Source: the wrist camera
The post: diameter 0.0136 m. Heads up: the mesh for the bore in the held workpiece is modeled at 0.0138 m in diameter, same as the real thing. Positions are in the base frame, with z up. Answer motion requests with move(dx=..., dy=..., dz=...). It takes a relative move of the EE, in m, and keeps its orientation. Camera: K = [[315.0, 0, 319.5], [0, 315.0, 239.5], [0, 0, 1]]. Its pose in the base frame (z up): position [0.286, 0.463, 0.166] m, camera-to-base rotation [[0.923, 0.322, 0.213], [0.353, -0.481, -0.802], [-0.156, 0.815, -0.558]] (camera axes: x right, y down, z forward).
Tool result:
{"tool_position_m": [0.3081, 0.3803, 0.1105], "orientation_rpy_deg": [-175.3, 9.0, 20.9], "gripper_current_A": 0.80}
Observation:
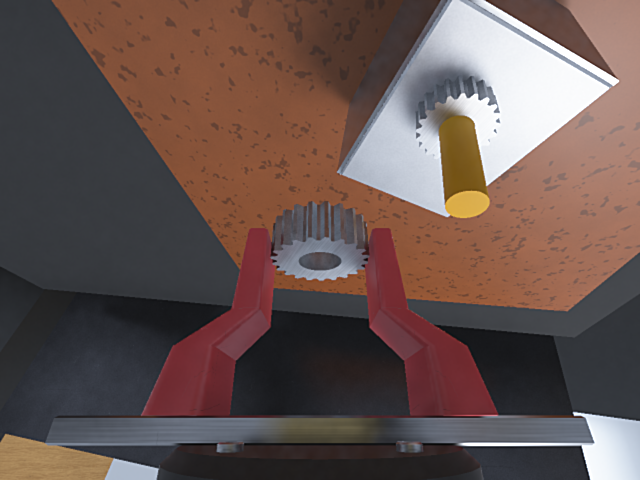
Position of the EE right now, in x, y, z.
[0.3081, 0.3803, 0.1105]
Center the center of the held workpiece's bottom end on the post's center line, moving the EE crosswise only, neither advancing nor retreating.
move(dx=0.0423, dy=0.0228, dz=0.0000)
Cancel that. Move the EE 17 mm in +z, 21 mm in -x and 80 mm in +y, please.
move(dx=-0.0210, dy=0.0800, dz=0.0170)
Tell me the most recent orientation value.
[-175.3, 9.0, 20.9]
